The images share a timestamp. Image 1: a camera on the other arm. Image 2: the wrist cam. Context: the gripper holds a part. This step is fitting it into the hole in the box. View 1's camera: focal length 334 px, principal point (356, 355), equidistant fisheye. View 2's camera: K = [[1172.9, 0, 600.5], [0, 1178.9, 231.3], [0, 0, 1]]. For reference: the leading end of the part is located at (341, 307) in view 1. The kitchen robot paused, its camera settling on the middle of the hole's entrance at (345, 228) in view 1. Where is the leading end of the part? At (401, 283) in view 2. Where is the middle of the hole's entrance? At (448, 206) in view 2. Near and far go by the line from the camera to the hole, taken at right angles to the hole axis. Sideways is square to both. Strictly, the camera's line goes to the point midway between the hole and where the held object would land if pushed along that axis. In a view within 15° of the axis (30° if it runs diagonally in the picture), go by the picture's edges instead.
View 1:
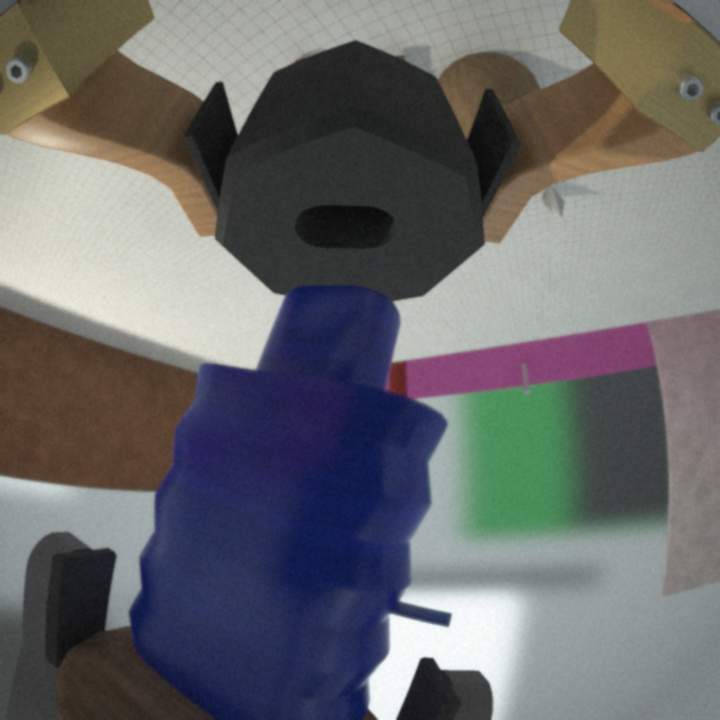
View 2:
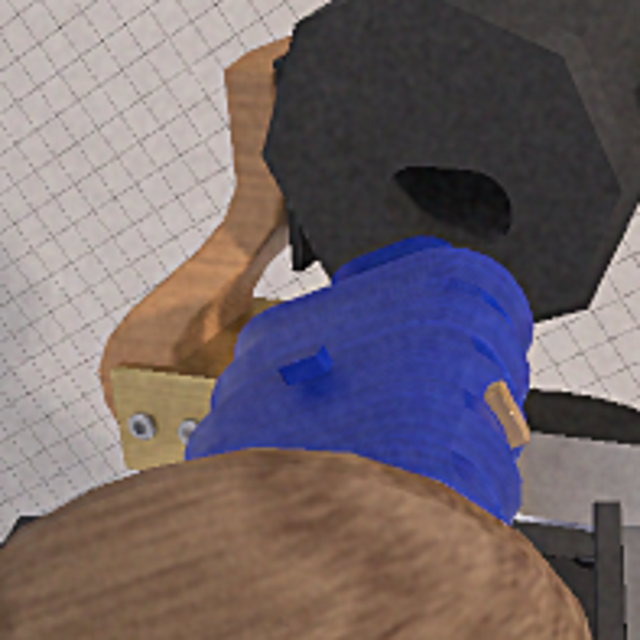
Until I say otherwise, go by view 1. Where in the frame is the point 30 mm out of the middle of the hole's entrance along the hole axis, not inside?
(340, 417)
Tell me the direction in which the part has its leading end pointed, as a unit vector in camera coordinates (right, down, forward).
[0.25, -0.89, 0.38]
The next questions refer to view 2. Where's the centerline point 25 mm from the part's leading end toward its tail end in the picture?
(362, 418)
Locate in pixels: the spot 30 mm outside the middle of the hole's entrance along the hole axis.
(344, 333)
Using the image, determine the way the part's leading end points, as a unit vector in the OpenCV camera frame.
[-0.01, -0.45, 0.89]
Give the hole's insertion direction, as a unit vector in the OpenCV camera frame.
[0.23, -0.44, 0.87]
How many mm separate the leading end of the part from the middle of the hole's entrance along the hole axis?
16 mm
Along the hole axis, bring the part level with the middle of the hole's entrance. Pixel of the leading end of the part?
(450, 220)
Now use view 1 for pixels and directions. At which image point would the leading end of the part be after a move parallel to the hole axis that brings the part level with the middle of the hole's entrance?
(344, 220)
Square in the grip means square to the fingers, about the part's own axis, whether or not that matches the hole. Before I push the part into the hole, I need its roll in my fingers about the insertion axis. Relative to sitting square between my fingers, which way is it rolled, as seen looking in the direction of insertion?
Counterclockwise
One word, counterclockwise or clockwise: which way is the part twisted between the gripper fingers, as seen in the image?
counterclockwise
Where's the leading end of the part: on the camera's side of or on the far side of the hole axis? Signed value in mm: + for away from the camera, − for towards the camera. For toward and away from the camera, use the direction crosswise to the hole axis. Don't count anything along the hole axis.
-2
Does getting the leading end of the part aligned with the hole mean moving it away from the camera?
Yes
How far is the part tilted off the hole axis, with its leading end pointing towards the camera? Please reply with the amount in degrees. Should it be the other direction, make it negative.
-0.4
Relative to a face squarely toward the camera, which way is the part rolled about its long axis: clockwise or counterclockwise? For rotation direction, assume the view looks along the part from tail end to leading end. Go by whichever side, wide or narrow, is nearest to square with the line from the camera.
Counterclockwise
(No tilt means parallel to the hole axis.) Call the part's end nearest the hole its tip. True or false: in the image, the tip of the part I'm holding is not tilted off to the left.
True
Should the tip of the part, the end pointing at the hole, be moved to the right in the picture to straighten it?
No
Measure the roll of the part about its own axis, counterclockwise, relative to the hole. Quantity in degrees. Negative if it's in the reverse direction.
20.9
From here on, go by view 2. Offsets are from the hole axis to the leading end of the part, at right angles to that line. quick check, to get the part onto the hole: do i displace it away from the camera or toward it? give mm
toward the camera, 1 mm
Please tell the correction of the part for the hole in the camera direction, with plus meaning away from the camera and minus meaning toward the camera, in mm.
-1 mm
